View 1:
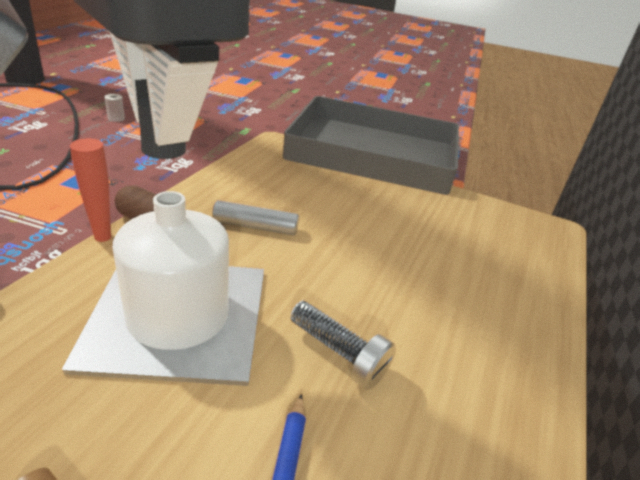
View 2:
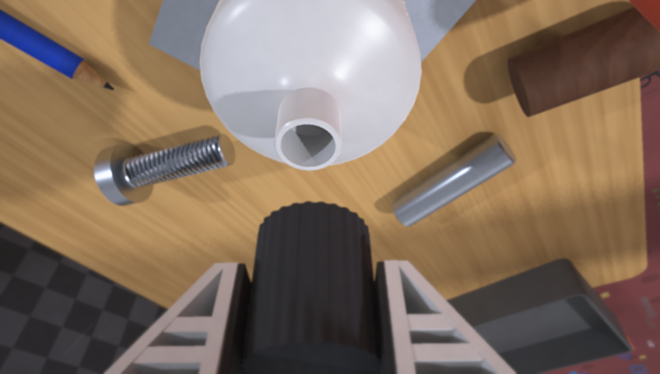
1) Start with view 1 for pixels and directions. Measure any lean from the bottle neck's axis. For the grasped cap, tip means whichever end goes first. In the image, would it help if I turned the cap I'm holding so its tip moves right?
Yes
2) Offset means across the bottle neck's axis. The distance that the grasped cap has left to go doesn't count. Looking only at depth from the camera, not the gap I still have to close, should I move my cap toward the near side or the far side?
Toward the near side.
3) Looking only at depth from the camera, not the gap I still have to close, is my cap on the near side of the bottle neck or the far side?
It's on the far side.
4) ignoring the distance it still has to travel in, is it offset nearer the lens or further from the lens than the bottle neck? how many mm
further from the lens, 1.8 mm
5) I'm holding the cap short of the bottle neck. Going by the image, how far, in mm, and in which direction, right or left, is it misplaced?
0.9 mm, left
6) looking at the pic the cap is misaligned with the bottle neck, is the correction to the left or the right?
to the right
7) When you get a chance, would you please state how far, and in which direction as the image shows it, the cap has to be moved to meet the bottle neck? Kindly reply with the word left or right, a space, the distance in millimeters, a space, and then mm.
right 0.9 mm
